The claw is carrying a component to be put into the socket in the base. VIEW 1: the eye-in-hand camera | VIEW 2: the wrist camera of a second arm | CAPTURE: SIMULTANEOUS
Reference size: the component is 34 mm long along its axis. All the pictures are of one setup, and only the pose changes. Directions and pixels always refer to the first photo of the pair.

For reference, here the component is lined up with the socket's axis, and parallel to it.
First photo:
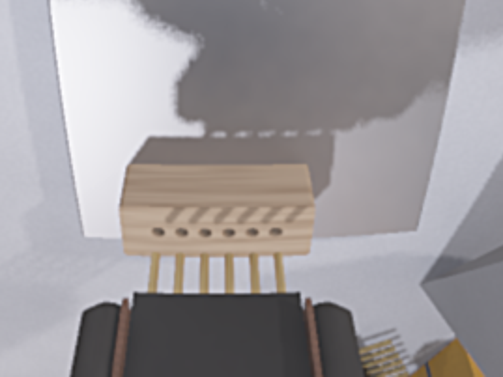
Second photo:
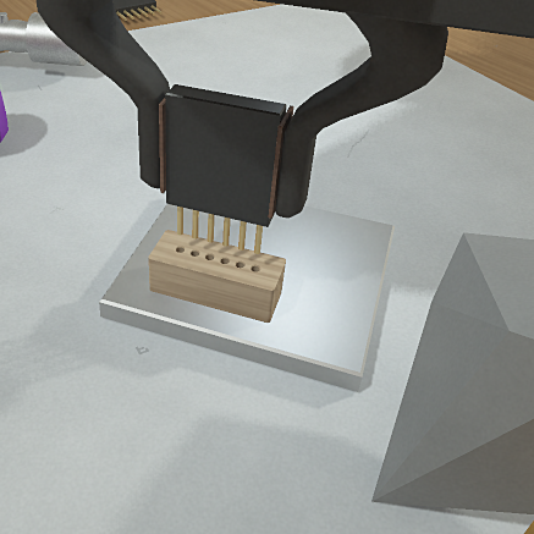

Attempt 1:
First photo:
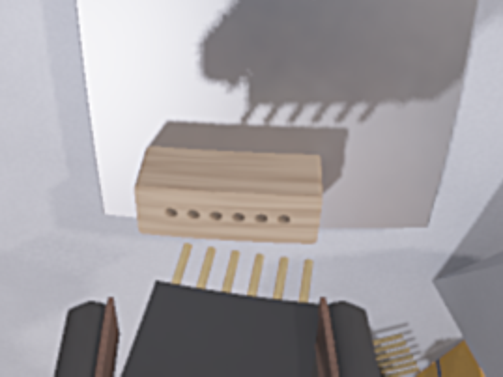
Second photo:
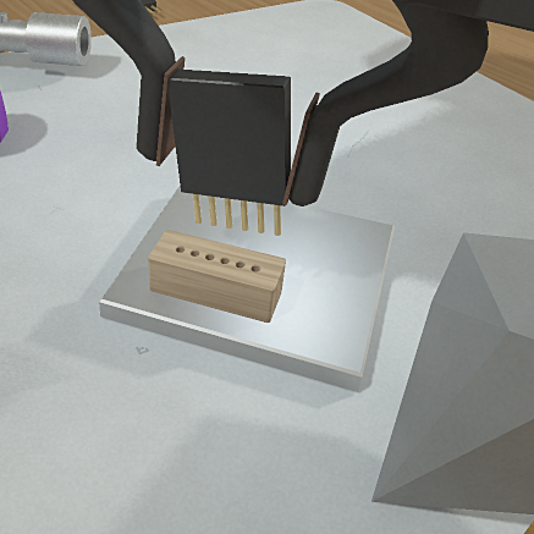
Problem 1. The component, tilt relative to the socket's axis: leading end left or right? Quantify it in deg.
6° right

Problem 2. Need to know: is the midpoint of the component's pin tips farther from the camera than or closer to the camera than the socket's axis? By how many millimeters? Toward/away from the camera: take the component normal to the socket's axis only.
1.5 mm closer

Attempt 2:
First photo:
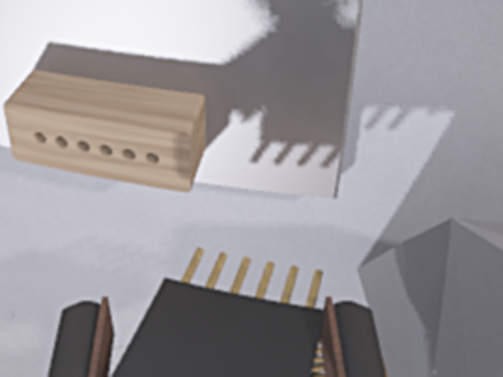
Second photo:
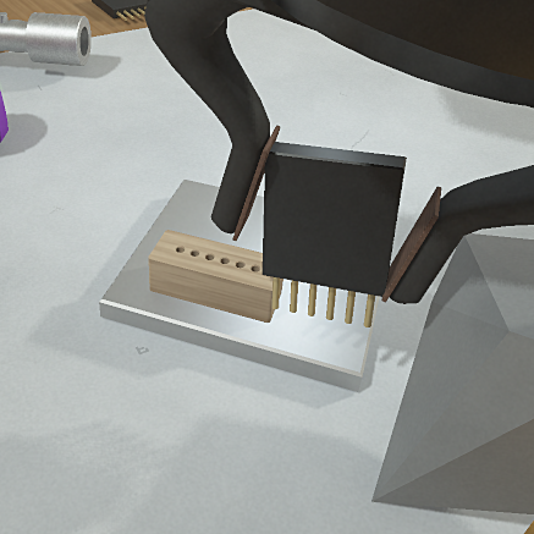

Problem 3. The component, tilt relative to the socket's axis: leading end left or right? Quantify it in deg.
6° right

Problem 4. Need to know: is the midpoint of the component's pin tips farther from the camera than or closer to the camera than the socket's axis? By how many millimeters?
6.1 mm farther

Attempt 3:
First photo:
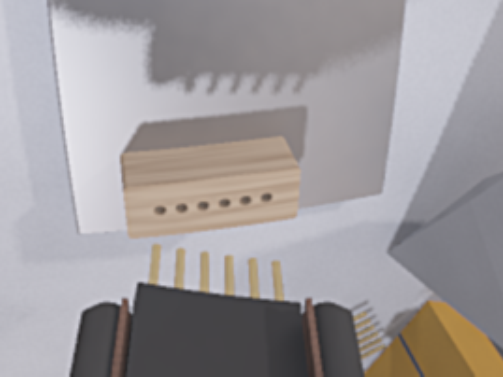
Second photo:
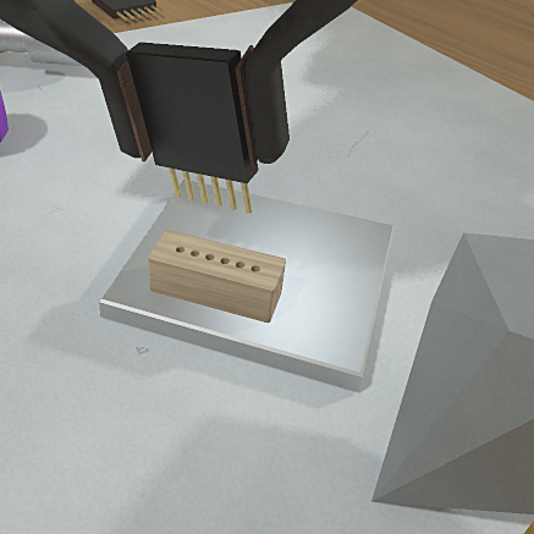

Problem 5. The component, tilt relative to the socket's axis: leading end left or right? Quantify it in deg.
11° right

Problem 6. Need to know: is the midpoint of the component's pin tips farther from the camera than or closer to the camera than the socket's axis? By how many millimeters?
1.9 mm closer

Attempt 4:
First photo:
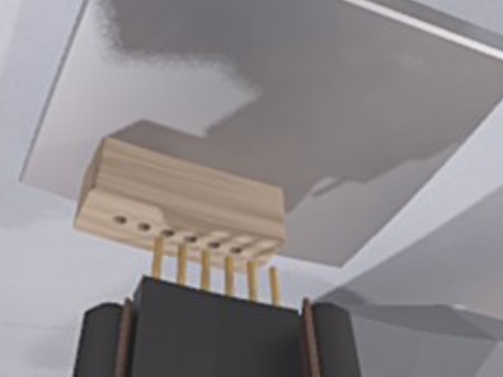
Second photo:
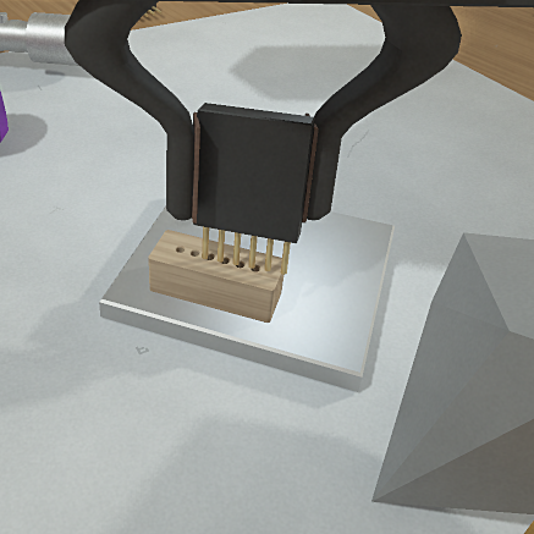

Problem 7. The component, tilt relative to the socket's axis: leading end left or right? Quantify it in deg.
1° left

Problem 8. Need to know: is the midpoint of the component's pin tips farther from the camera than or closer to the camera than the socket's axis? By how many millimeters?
3.1 mm farther
